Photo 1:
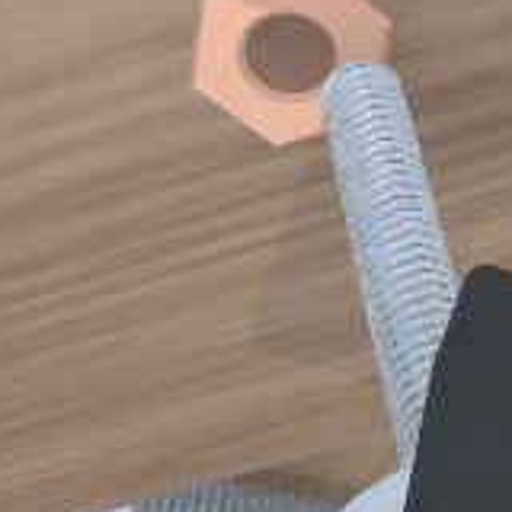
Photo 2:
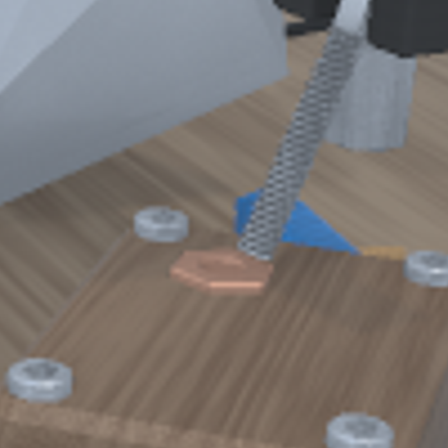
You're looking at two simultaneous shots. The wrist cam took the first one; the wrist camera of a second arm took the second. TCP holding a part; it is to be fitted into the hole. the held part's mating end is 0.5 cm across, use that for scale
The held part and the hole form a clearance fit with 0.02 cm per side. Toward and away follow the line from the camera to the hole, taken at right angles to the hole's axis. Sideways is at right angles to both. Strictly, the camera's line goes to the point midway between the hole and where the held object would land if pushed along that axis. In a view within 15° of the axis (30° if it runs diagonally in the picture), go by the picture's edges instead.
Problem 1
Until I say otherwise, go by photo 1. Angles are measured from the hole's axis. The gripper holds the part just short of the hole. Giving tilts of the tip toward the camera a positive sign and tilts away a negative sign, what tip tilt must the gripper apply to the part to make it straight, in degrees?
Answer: -3°
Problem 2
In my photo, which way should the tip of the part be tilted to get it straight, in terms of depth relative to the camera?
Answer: Away from the camera
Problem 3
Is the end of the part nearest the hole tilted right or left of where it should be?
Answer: left
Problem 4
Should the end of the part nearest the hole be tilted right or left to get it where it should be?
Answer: right
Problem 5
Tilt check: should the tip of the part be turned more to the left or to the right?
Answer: right
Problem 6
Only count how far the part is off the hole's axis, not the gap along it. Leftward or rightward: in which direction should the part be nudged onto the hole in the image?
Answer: Leftward
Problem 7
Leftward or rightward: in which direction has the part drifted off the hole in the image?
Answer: Rightward
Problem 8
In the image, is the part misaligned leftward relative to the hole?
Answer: No
